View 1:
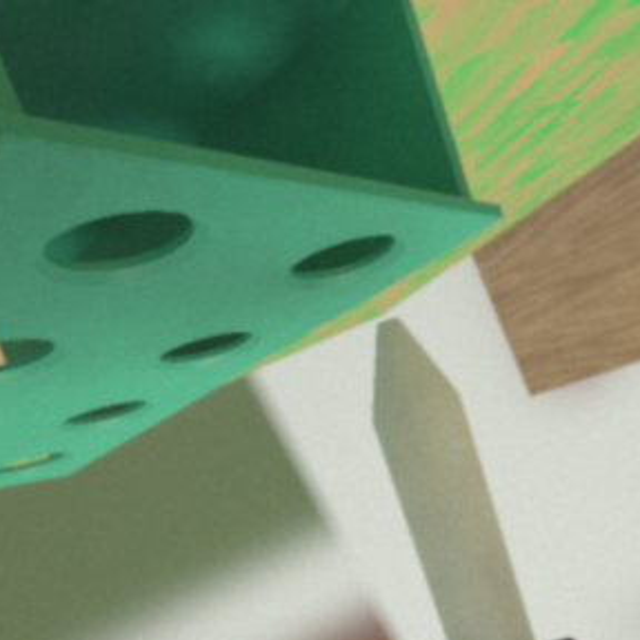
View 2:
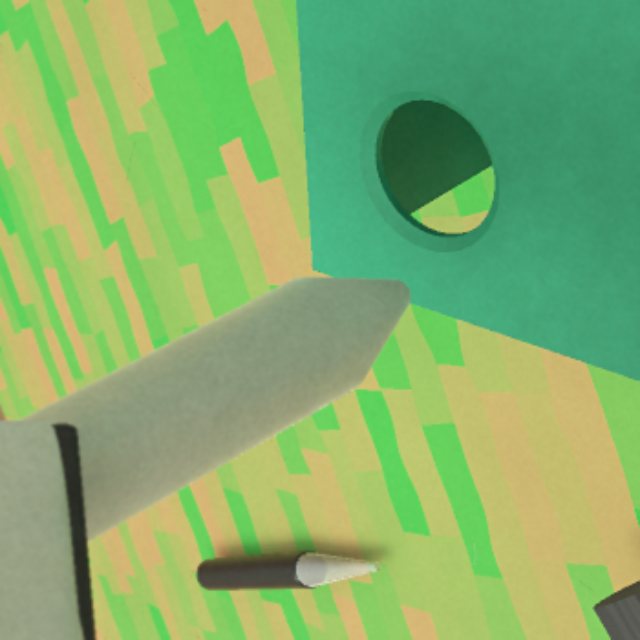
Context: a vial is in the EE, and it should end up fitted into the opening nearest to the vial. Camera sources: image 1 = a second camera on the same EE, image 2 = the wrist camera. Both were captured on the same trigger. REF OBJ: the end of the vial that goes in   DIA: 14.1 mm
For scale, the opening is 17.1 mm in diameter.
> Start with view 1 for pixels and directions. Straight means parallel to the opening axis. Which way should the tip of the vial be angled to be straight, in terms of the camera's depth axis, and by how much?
Away from the camera, 3°
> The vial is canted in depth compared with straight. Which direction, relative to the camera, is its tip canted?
Toward the camera
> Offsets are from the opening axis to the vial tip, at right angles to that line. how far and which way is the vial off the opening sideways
3.2 mm right
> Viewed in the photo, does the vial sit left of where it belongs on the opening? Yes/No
No
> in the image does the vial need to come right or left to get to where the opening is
left
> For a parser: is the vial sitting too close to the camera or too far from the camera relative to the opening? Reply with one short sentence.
It is too close to the camera.
